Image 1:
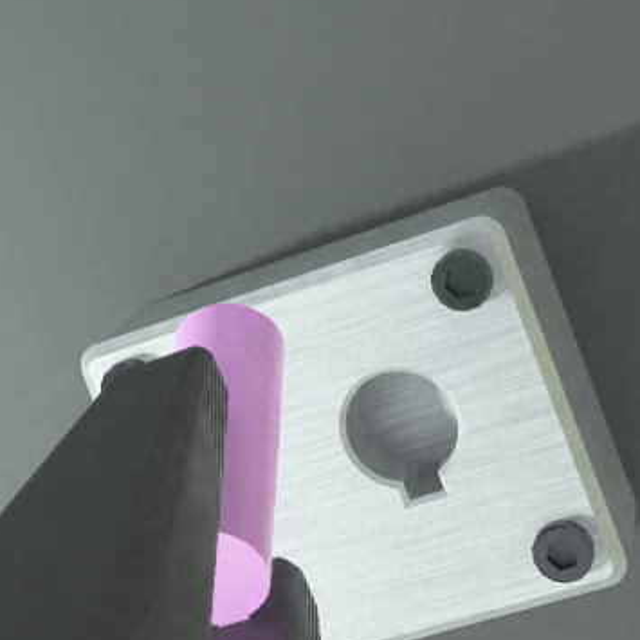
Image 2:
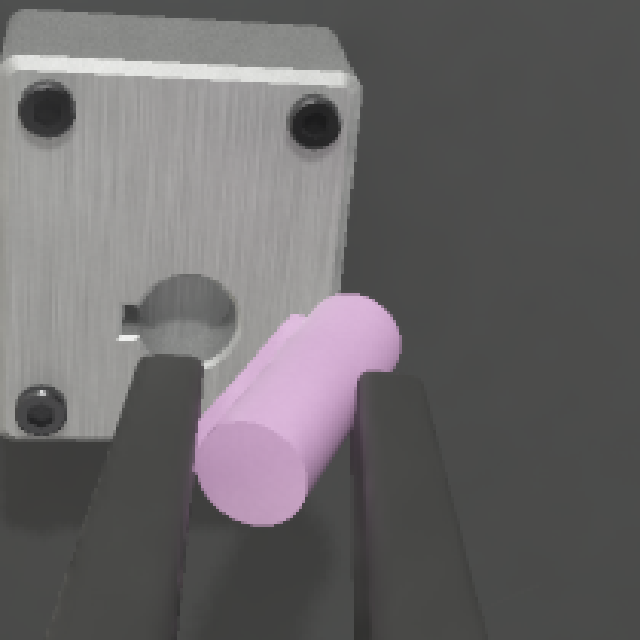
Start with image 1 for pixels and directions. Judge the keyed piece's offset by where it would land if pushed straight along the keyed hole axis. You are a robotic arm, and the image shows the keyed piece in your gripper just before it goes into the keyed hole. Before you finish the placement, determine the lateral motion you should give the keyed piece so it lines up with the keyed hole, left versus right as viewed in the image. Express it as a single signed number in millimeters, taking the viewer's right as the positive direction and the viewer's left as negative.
+13.7 mm

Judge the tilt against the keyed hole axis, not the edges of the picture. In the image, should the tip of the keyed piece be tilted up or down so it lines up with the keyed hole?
down

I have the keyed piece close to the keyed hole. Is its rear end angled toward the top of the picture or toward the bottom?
Bottom

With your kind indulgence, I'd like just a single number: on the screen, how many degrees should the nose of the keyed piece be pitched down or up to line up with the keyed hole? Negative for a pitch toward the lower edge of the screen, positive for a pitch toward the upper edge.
-24.4°

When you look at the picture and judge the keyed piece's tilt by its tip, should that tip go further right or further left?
The tip should go further right.

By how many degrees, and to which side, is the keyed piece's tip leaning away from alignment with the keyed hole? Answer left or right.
9.5 degrees, left

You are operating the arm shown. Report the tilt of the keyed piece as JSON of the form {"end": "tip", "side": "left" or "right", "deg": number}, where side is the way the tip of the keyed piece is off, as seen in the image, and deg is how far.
{"end": "tip", "side": "left", "deg": 9.5}

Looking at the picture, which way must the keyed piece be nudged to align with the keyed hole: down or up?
Down

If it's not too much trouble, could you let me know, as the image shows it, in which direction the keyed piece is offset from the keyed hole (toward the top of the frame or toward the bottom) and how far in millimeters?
Toward the top of the frame, 12.4 mm
